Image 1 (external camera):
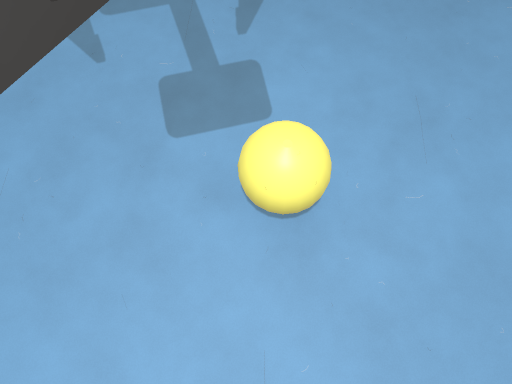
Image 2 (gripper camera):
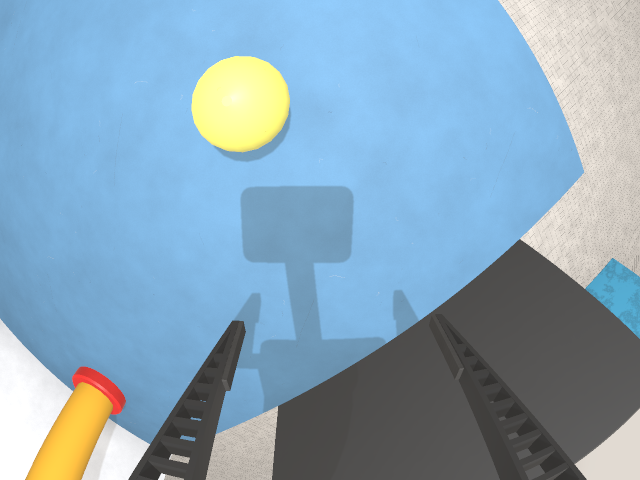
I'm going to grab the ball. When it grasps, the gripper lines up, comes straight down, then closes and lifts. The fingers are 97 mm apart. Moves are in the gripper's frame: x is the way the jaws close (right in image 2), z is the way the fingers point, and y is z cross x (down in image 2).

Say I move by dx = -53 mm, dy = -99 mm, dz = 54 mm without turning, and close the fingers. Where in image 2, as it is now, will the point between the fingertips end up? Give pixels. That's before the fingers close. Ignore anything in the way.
[239, 120]

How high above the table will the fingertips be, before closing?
35 mm

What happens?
It's held firmly, and lifts cleanly.

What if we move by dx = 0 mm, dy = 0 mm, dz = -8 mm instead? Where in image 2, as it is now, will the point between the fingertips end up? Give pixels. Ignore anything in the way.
[341, 337]

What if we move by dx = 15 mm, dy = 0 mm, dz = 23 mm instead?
[362, 299]

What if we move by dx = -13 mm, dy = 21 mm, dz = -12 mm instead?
[315, 371]

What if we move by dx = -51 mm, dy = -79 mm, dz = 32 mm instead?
[235, 159]

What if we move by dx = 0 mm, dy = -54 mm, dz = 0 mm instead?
[343, 226]

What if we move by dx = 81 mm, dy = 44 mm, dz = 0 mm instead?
[460, 366]

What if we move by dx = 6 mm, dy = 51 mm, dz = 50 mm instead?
[339, 334]

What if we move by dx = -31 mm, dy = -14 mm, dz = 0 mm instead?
[276, 305]
